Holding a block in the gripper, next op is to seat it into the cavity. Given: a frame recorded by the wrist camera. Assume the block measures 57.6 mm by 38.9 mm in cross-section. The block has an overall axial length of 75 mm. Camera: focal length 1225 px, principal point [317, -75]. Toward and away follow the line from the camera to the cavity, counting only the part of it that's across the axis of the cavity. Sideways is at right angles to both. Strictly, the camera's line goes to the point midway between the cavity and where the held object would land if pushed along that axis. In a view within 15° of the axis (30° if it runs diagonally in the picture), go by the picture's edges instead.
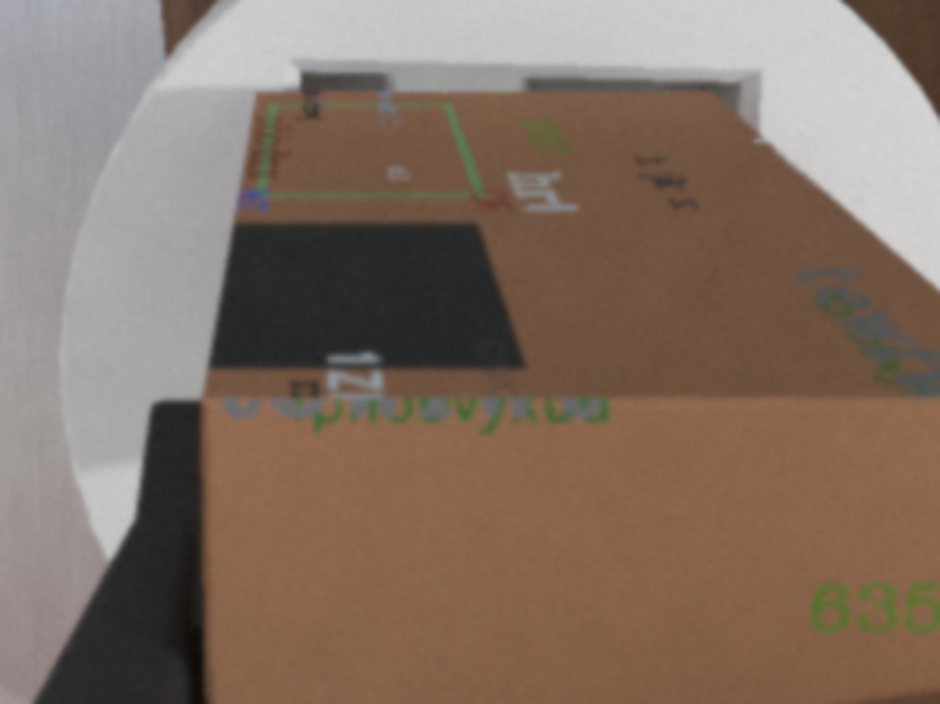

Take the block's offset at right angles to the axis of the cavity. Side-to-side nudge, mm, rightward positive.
4.8 mm
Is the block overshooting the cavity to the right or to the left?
left
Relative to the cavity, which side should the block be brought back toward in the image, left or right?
Right
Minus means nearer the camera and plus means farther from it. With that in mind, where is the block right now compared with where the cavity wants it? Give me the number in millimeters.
-3.0 mm
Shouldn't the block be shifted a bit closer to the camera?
No
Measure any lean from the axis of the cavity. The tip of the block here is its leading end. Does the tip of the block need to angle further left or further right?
Further left
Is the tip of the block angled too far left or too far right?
Too far right
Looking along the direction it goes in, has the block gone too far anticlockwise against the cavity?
Yes
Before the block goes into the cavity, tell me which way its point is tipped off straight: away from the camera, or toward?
Toward
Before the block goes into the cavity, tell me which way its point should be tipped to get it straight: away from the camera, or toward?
Away
